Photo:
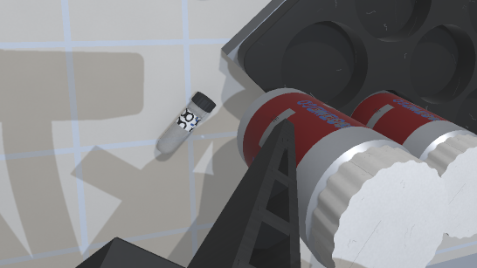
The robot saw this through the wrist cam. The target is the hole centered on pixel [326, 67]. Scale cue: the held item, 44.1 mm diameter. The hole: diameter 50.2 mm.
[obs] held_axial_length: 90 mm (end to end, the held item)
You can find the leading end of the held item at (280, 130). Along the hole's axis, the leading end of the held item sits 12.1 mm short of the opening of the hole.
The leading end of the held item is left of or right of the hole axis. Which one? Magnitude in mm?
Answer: 29.4 mm left
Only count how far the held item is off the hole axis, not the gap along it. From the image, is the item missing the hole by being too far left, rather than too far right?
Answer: Yes
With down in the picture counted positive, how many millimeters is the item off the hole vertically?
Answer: 26.8 mm
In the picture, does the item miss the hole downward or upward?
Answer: It misses downward in the picture.
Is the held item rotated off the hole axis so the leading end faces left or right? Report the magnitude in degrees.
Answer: 6.2° left
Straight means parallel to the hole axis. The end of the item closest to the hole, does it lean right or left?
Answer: It leans left.
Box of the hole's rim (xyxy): [281, 21, 367, 112]
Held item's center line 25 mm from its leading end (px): (301, 149)
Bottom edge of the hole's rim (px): (326, 112)
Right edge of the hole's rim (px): (367, 64)
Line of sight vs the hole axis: 25.1°
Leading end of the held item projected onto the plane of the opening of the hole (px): (274, 122)
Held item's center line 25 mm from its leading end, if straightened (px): (295, 151)
